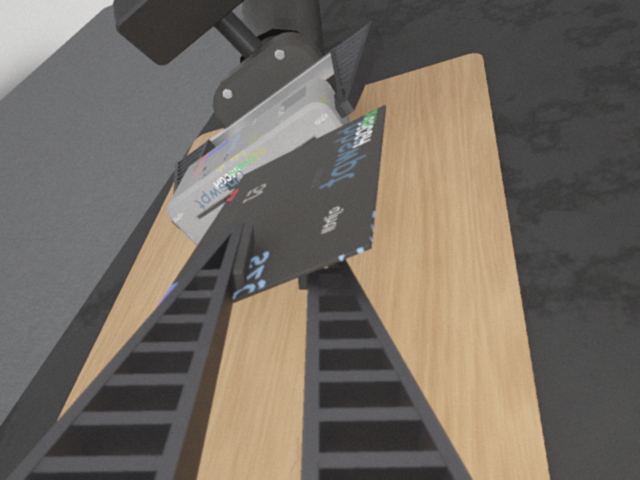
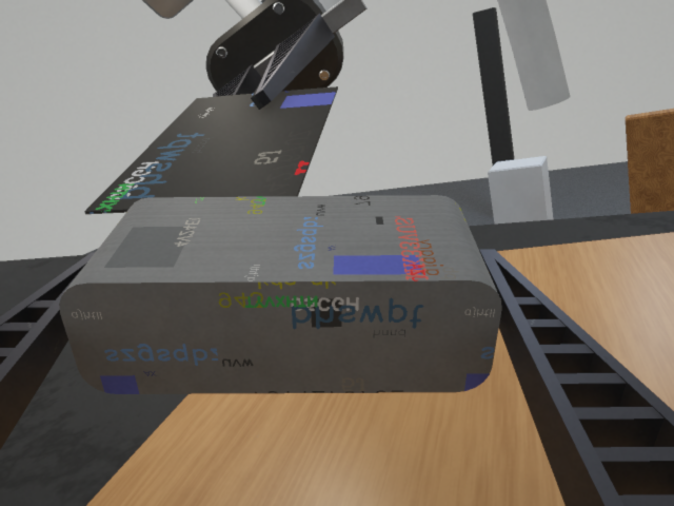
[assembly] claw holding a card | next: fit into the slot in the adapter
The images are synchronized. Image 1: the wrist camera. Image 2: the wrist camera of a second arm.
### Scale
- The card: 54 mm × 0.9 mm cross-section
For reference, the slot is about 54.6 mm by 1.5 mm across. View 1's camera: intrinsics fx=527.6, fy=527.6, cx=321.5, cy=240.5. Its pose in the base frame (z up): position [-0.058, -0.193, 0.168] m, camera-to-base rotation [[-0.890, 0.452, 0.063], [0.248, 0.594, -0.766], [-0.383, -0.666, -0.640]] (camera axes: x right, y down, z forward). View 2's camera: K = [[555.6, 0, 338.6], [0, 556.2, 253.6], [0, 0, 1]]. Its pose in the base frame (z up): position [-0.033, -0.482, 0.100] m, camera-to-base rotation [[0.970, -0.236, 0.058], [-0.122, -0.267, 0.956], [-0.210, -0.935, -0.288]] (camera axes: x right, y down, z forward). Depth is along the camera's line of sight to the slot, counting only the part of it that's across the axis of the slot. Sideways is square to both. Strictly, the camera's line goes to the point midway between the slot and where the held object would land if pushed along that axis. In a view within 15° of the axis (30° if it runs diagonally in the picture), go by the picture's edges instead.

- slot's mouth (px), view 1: (254, 180)
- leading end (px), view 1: (311, 142)
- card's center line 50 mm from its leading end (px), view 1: (280, 211)
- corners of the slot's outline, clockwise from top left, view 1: (198, 216), (312, 138), (315, 142), (201, 219)
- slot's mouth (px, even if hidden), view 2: (297, 238)
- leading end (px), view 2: (186, 208)
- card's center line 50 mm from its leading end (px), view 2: (240, 130)
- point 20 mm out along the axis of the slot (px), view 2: (302, 201)
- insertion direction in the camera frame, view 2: [0.00, 0.50, -0.87]
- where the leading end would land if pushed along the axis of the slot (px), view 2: (175, 227)
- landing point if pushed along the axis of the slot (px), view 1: (311, 132)

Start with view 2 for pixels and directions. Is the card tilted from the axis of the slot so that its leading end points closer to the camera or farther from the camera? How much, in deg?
farther, 7°

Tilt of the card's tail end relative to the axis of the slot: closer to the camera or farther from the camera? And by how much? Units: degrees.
closer, 7°

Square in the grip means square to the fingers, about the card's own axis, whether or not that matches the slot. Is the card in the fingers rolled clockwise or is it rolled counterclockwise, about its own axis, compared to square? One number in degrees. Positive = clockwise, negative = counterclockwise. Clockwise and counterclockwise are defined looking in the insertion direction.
-28

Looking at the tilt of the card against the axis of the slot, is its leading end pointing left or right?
left

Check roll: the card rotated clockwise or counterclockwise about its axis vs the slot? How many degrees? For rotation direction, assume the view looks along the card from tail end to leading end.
clockwise, 6°

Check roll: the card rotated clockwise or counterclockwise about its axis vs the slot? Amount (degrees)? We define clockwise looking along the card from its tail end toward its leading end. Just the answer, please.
clockwise, 6°

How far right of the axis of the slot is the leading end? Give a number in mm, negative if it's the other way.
-26.6

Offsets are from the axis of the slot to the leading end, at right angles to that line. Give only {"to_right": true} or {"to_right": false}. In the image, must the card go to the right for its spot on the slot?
{"to_right": true}
